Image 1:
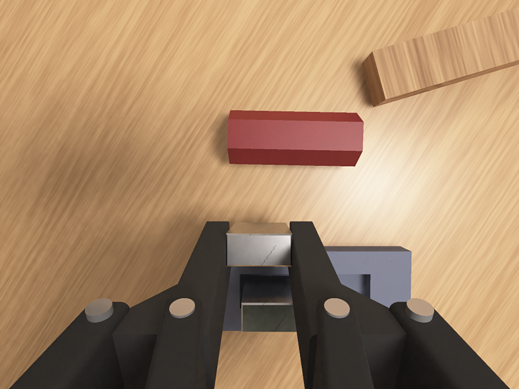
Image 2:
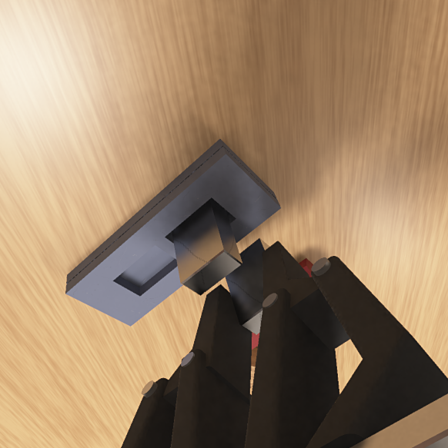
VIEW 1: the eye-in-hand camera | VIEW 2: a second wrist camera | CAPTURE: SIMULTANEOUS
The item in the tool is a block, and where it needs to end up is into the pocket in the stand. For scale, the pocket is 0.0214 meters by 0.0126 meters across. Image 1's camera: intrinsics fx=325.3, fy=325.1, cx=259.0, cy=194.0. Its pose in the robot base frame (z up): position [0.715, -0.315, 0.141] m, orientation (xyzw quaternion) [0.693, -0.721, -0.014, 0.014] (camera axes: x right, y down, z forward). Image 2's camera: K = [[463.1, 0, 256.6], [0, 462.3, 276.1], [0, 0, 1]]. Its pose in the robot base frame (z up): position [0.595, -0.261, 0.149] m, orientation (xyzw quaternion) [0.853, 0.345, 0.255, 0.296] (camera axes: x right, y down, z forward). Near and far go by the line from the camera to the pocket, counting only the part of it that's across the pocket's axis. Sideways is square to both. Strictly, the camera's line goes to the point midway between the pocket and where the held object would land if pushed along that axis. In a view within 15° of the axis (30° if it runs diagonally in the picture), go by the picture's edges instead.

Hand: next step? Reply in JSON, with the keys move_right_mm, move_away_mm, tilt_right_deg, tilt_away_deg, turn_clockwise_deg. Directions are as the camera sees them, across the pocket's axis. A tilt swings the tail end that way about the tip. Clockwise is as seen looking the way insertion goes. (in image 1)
{"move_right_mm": 16.3, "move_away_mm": 32.0, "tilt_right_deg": 1, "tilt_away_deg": 1, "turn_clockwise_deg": 0}
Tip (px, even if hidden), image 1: [260, 234]
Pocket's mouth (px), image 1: [340, 291]
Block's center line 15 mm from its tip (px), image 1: [259, 241]
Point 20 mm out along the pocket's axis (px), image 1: [357, 313]
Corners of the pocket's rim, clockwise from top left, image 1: [311, 274], [370, 274], [370, 308], [311, 308]
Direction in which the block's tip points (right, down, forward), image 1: [0.02, -0.02, 1.00]
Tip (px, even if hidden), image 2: [247, 257]
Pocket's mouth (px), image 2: [147, 271]
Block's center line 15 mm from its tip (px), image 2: [258, 286]
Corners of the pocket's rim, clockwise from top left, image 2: [112, 280], [155, 245], [181, 262], [140, 296]
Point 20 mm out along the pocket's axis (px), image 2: [151, 313]
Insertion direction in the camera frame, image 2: [-0.23, -0.68, 0.69]
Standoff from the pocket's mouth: 2.6 mm
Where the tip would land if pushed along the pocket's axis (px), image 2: [246, 253]
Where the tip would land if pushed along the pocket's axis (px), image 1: [260, 233]

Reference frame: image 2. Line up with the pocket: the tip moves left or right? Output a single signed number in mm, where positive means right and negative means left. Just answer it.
-35.9

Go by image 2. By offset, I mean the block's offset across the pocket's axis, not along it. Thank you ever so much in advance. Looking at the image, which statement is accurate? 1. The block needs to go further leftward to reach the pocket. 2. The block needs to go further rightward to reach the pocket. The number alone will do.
1
